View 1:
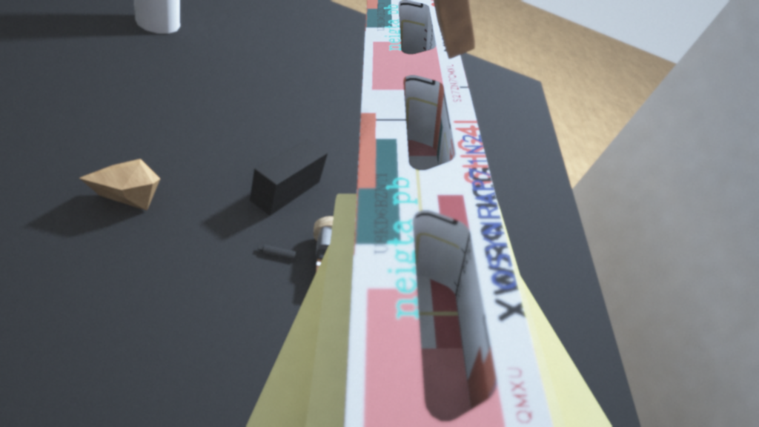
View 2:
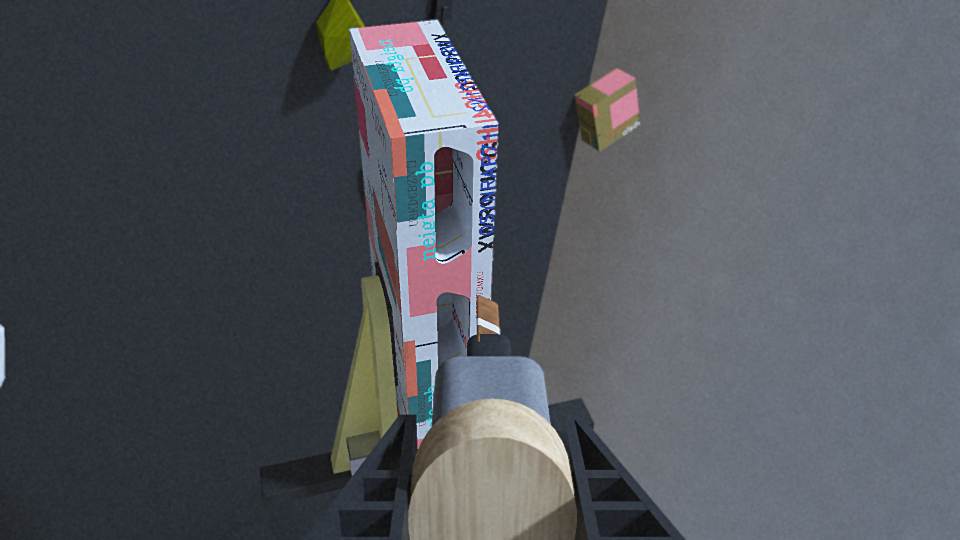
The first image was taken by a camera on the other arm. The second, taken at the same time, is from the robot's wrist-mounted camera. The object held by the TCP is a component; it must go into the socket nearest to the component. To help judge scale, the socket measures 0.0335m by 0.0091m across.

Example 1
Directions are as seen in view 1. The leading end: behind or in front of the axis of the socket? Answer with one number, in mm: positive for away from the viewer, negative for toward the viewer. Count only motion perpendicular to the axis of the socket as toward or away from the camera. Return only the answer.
9.5
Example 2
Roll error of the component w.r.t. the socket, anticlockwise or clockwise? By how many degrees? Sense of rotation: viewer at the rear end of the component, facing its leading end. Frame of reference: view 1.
1° clockwise
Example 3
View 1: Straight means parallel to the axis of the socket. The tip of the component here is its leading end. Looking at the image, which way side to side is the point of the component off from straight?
Right
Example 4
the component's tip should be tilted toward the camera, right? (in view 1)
no
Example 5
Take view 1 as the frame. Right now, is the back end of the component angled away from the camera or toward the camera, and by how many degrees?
Away from the camera, 12 degrees
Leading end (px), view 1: (455, 37)
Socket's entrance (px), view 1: (427, 116)
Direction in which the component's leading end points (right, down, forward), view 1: [0.27, 0.81, 0.53]
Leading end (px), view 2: (486, 343)
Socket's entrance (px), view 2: (453, 336)
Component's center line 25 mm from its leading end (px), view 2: (488, 405)
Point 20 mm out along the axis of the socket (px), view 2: (474, 392)
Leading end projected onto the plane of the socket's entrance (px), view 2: (473, 309)
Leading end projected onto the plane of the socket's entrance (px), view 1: (448, 93)
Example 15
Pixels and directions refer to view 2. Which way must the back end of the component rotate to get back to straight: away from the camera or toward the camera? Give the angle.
Away from the camera, 18°
